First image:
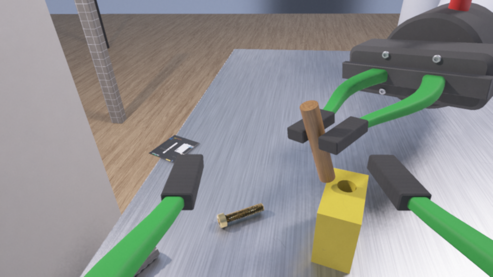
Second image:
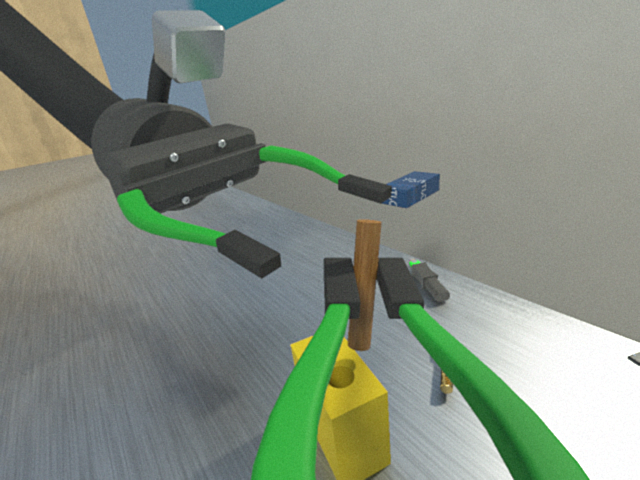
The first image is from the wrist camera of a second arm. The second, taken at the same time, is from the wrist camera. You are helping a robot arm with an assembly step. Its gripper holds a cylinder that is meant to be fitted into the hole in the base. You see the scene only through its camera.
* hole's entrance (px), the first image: (346, 186)
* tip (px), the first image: (327, 177)
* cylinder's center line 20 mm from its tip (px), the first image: (320, 150)
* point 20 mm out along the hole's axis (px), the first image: (351, 158)
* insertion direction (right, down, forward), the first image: [0.03, 0.84, 0.54]
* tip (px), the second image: (358, 345)
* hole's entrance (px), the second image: (340, 376)
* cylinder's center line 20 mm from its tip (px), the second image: (362, 297)
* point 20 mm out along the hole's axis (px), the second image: (335, 335)
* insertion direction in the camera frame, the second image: [0.12, 0.90, 0.42]
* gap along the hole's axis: 7 mm
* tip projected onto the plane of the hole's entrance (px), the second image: (360, 358)
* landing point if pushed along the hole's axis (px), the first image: (325, 186)

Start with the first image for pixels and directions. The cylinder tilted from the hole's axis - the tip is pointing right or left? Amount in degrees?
15° right

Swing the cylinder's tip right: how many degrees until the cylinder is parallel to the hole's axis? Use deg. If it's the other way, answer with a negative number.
-15

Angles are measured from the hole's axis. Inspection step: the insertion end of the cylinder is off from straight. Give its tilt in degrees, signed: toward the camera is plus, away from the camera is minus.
-8°

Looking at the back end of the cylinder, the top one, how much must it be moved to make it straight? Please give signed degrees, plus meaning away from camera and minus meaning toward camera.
+8°

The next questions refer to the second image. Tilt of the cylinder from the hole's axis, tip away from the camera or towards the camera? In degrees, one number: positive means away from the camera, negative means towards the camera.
-14

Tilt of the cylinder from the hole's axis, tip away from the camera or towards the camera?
towards
